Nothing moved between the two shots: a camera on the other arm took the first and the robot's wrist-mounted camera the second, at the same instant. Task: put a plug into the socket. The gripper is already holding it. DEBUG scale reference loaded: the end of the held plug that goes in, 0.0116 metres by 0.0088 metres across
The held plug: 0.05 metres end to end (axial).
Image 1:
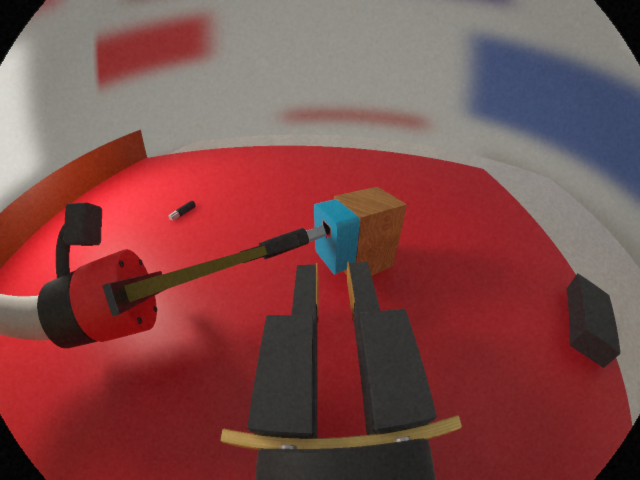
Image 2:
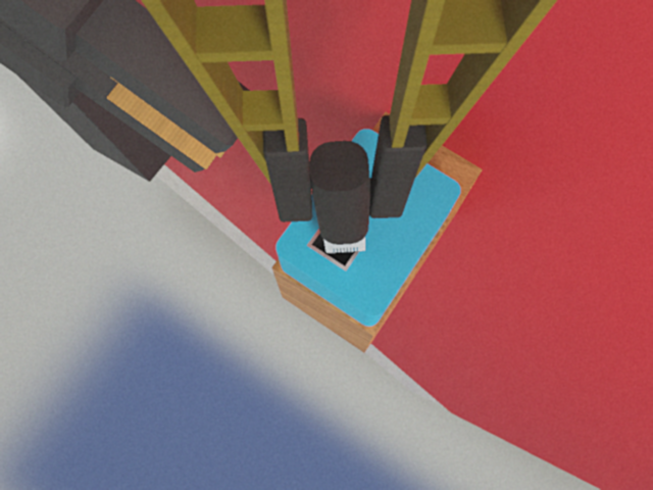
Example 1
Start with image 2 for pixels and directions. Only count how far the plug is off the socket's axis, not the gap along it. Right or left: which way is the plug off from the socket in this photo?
It's off to the right.

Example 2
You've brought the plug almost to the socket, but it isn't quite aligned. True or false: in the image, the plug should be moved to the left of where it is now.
True

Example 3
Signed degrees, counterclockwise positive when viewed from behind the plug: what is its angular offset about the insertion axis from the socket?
+37

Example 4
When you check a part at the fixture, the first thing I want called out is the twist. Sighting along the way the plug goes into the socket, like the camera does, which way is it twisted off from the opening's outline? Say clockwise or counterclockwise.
counterclockwise

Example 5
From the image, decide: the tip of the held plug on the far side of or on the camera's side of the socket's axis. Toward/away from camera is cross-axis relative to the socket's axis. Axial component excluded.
Far side

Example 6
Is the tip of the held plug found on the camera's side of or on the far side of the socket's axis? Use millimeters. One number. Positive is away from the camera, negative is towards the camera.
1

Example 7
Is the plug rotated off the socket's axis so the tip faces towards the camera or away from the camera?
Towards

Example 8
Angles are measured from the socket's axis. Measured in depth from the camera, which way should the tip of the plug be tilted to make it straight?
Away from the camera
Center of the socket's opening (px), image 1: (326, 228)
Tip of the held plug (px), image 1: (321, 230)
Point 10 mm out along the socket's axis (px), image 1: (315, 231)
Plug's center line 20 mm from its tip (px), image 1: (299, 238)
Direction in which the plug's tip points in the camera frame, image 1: [0.86, -0.32, 0.40]
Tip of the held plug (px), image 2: (345, 241)
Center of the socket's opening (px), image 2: (334, 246)
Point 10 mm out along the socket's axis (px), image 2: (335, 236)
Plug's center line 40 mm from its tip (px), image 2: (340, 184)
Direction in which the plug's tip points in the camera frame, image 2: [0.05, 0.33, 0.94]
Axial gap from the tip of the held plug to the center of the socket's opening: 3 mm
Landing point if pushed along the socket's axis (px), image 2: (345, 244)
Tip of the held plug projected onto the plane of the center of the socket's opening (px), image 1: (325, 228)
